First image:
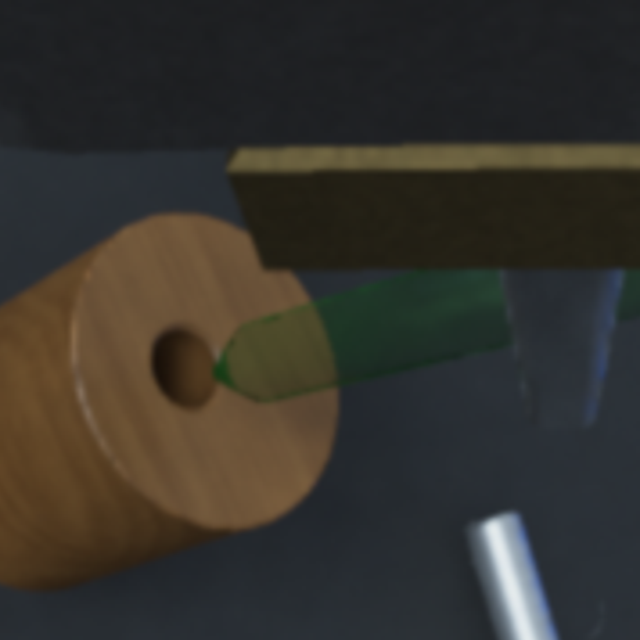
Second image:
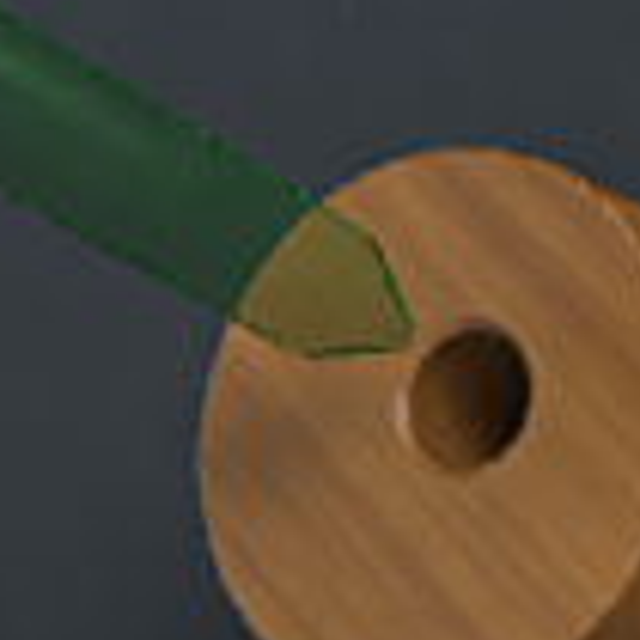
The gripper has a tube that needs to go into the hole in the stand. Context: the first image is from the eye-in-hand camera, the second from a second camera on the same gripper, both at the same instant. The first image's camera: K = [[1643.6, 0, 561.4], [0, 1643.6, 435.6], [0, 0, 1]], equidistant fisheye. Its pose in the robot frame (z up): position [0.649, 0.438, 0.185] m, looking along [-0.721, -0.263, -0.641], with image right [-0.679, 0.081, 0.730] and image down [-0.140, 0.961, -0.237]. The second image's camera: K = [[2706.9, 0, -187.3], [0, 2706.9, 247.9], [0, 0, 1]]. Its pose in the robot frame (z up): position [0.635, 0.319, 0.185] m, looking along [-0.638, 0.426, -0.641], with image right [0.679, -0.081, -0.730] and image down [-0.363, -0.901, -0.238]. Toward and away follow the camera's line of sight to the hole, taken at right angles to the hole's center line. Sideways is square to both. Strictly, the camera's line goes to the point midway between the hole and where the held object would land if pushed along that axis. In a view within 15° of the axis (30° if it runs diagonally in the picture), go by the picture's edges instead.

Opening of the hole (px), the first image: (188, 367)
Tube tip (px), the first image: (219, 373)
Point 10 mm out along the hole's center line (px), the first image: (241, 342)
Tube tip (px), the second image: (400, 334)
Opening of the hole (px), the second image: (461, 397)
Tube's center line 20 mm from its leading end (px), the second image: (199, 218)
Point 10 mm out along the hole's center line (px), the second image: (368, 364)
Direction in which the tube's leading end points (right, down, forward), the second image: [0.71, 0.36, 0.60]
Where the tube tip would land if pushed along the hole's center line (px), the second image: (461, 357)
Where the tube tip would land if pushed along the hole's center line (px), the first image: (185, 388)
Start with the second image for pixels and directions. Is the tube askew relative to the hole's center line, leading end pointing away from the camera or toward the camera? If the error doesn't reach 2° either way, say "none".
Toward
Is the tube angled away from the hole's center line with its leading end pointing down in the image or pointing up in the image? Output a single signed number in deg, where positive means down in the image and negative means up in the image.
7
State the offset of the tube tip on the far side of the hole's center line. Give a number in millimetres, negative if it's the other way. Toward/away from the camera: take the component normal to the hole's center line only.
1.1
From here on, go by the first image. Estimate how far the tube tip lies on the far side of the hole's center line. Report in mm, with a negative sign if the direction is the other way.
-1.7
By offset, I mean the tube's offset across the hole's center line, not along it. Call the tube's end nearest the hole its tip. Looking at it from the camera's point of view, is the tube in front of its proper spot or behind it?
front
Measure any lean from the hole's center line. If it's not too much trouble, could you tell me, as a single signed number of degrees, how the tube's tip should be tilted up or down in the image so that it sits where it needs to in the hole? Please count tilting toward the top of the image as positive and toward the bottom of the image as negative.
-5°
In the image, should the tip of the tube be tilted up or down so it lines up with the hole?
down
